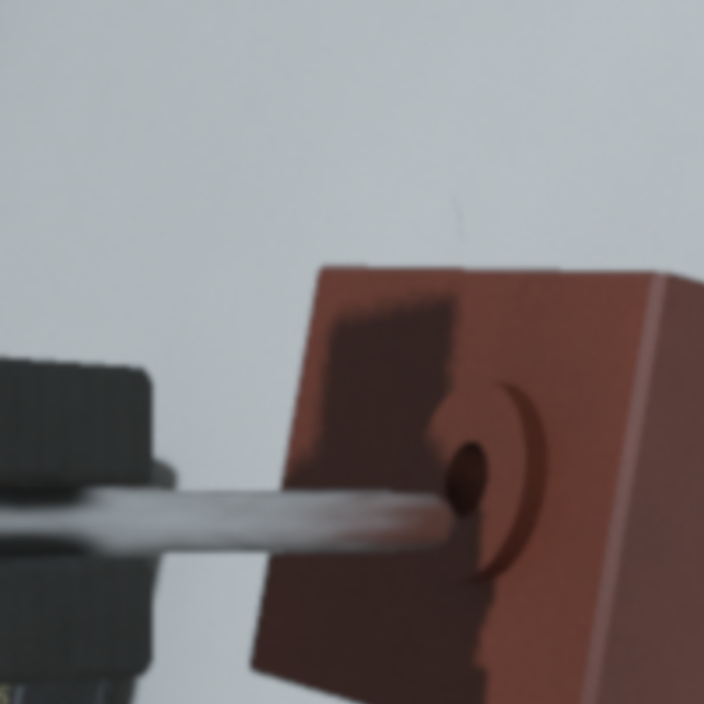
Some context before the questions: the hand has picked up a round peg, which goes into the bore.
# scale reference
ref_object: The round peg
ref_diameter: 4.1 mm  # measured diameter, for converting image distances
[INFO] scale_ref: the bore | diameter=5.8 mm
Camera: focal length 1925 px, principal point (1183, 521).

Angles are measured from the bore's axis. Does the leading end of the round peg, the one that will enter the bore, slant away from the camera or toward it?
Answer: away
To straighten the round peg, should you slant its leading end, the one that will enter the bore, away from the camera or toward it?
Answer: toward
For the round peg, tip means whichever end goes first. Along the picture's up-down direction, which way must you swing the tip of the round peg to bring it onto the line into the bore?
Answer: Downward
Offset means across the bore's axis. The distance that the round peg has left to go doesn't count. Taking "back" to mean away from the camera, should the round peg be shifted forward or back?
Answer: back
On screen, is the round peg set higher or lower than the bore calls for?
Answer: lower
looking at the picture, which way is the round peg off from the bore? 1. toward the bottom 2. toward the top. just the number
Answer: 1
